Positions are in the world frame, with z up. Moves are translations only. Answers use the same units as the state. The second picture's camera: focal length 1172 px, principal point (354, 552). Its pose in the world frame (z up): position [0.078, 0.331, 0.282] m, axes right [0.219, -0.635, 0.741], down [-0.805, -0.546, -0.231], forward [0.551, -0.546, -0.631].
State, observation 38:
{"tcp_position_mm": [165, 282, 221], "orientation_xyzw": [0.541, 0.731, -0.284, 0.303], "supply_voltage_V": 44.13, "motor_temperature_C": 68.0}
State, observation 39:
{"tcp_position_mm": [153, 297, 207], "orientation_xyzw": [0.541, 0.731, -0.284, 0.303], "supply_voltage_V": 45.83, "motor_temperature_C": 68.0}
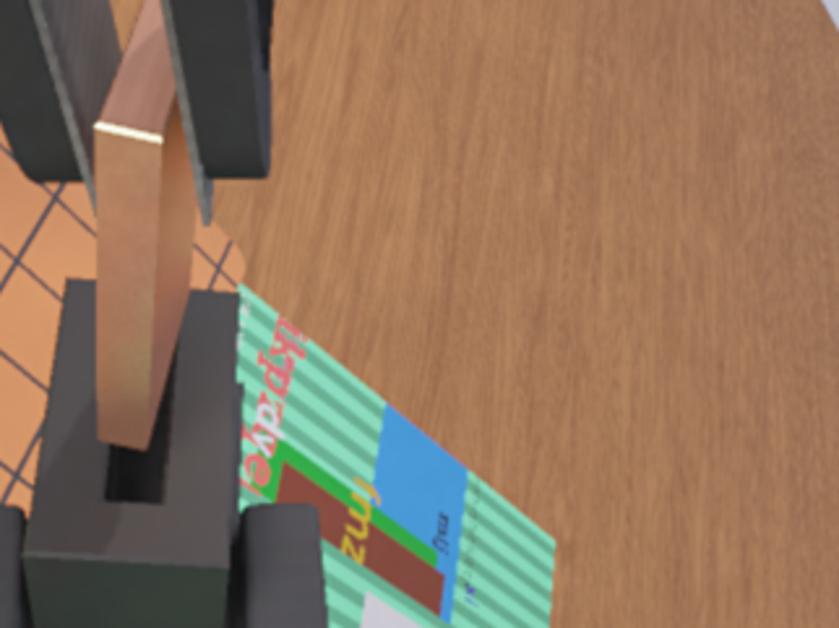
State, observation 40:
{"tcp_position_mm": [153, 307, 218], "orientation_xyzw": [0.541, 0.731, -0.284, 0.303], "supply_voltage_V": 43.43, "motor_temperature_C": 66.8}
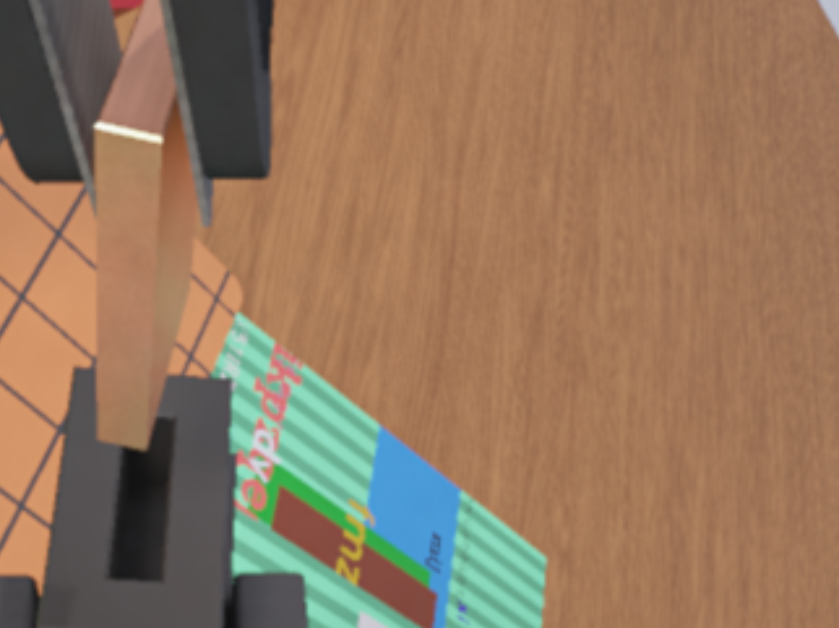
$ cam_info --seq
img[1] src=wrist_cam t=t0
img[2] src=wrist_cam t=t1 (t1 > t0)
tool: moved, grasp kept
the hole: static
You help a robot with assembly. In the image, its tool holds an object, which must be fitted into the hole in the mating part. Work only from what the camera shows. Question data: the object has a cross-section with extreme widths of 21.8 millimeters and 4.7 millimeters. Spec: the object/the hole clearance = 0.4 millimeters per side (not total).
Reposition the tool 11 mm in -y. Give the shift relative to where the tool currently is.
[0, -11, 0]

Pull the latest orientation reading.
[0.541, 0.731, -0.284, 0.303]

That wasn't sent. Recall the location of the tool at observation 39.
[153, 297, 207]
